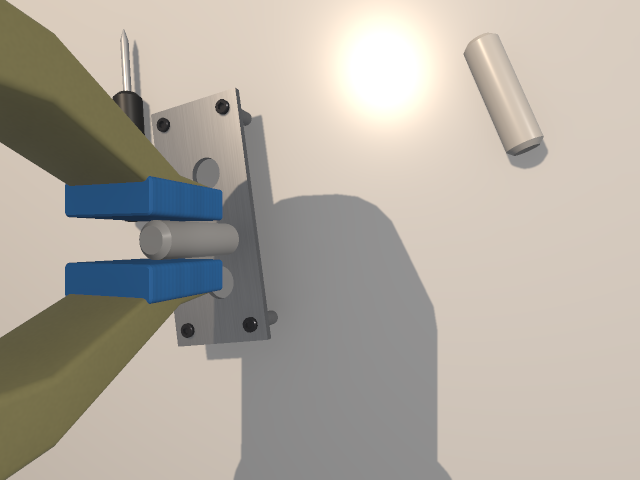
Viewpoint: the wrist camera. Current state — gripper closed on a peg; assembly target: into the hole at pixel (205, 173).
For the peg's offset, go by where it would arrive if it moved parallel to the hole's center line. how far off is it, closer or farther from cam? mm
closer, 14.4 mm
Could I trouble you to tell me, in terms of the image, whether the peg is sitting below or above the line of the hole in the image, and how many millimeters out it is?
Below, 21.0 mm
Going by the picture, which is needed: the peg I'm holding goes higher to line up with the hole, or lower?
higher
